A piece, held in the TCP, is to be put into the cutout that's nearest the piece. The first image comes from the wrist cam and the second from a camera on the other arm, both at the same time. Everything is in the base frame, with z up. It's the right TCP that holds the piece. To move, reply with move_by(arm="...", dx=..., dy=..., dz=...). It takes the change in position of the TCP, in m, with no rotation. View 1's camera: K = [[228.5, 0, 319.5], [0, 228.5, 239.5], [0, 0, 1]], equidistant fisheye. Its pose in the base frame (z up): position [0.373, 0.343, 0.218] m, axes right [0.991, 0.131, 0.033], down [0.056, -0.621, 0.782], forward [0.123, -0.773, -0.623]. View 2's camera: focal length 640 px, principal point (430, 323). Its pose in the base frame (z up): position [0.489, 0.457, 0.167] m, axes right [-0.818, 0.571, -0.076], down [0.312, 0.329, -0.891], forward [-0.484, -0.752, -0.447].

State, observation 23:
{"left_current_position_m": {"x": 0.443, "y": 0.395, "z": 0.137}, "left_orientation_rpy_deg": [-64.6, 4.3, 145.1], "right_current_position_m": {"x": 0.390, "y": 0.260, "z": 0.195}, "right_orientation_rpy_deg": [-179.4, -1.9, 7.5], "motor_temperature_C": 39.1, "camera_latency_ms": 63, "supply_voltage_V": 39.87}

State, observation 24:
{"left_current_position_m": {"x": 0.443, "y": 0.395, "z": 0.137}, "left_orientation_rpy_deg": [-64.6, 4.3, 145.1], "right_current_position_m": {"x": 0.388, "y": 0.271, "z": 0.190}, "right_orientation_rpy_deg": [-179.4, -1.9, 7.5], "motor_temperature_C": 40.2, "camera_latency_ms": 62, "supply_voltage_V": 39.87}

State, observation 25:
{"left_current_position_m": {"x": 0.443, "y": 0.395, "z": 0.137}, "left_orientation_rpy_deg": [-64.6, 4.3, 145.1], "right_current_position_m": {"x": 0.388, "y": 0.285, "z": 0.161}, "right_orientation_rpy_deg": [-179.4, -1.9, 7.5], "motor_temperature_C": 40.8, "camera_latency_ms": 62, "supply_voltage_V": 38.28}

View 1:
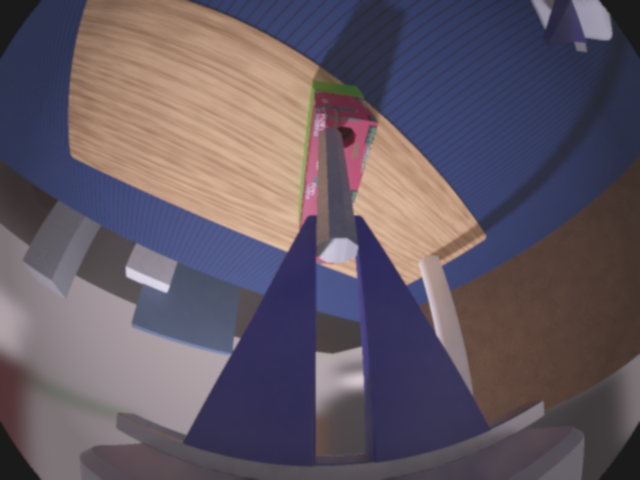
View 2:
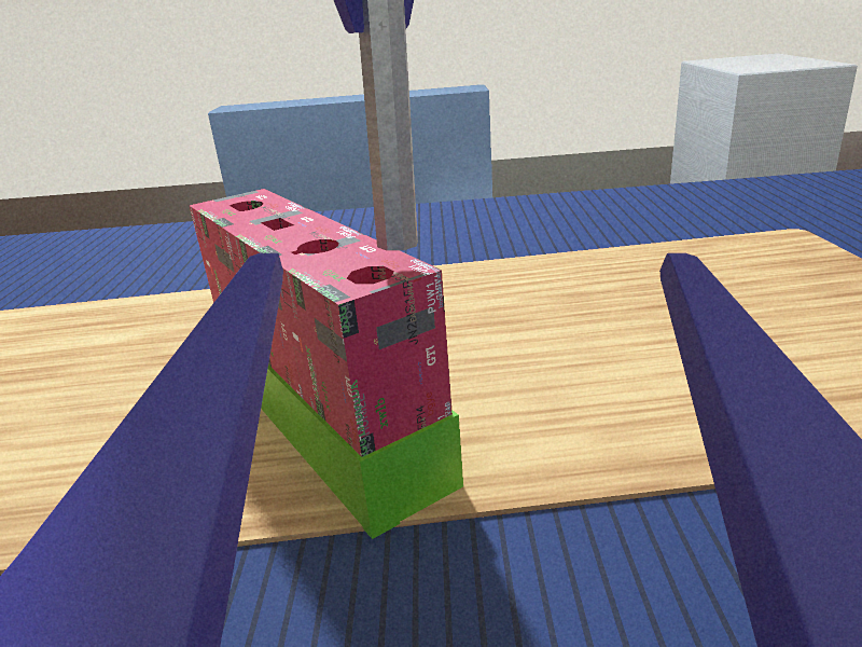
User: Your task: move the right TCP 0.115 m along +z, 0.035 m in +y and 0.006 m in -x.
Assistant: move_by(arm="right", dx=-0.006, dy=0.035, dz=0.115)

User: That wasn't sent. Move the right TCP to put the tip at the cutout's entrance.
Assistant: move_by(arm="right", dx=0.010, dy=-0.003, dz=-0.009)
